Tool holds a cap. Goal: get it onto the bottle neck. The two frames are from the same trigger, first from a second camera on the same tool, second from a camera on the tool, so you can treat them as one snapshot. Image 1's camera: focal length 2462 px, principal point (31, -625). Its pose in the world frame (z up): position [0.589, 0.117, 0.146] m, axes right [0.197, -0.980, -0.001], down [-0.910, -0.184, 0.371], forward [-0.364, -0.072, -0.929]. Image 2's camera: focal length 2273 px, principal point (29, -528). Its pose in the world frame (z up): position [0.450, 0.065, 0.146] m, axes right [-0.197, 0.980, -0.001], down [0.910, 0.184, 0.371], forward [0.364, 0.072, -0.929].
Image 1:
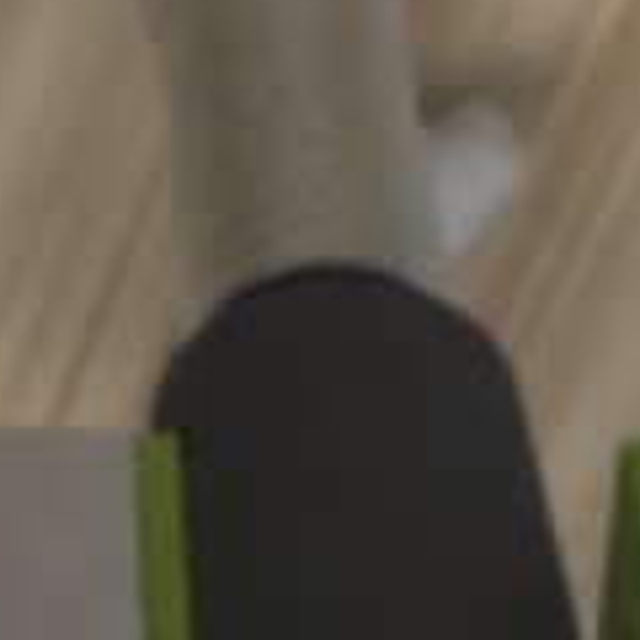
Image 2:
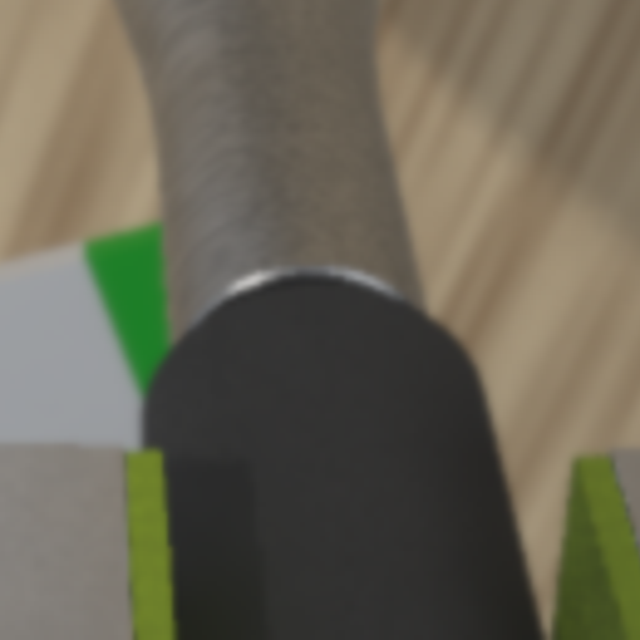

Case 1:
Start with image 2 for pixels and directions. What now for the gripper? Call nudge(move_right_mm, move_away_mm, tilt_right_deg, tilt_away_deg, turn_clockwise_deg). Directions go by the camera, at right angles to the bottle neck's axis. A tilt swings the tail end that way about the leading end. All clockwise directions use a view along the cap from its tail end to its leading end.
nudge(0.0, 0.0, 0, 0, 0)
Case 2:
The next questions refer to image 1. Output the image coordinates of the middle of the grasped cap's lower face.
(335, 420)
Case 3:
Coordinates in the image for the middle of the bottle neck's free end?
(328, 374)
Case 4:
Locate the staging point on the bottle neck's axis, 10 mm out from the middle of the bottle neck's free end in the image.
(359, 580)
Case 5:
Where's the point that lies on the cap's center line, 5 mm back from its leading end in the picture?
(350, 523)
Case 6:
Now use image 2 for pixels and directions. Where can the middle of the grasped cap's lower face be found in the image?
(313, 417)
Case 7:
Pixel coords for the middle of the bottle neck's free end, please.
(306, 374)
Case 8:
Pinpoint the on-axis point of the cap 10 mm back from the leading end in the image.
(342, 616)
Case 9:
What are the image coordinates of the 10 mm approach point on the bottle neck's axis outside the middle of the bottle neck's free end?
(334, 564)
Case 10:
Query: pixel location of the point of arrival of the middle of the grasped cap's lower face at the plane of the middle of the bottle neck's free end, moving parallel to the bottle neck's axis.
(306, 374)
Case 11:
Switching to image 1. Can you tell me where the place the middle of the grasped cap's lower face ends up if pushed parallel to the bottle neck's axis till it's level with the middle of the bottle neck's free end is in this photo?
(328, 374)
